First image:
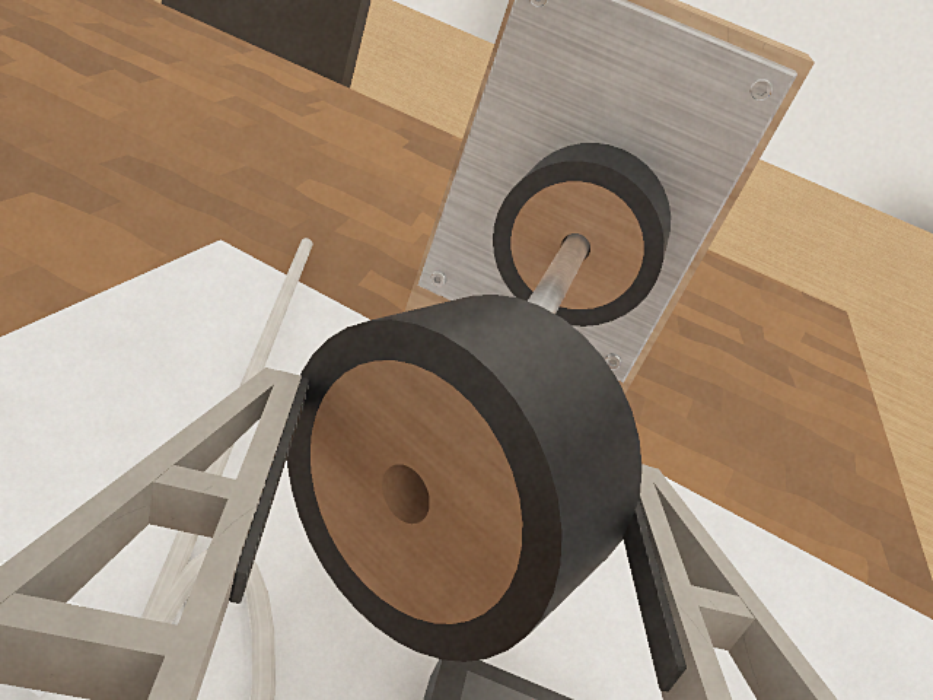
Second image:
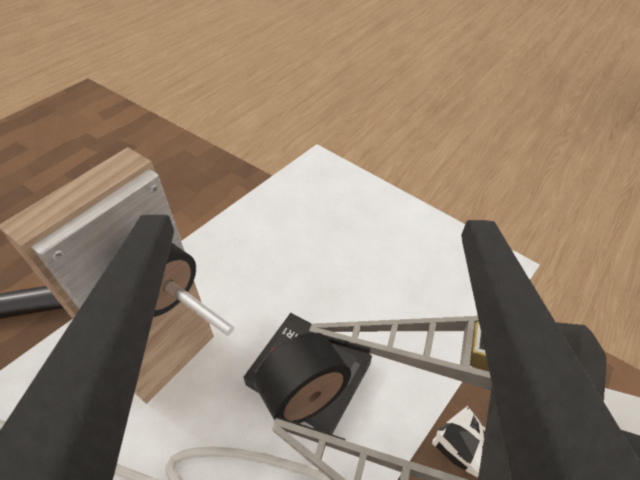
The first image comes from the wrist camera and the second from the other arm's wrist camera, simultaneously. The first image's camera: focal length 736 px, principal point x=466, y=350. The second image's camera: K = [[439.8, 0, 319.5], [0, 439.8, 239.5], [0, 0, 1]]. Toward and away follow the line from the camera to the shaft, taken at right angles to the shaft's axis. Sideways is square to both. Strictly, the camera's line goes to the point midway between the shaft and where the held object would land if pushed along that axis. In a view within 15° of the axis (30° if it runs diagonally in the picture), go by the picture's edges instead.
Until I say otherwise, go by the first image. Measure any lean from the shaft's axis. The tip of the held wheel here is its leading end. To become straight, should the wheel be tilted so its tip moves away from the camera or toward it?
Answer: It should be tilted so its tip moves toward the camera.
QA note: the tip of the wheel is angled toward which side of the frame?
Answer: Right
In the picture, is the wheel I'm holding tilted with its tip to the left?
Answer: No
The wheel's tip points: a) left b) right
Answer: b
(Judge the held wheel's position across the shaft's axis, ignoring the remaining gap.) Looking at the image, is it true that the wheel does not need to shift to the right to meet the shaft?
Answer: Yes
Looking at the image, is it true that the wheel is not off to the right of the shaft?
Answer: No
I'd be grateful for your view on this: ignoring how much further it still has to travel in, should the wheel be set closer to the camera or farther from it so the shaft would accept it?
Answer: farther
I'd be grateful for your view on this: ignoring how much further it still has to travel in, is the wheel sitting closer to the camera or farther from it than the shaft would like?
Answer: closer
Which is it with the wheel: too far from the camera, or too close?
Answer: Too close to the camera, 3.3 mm.
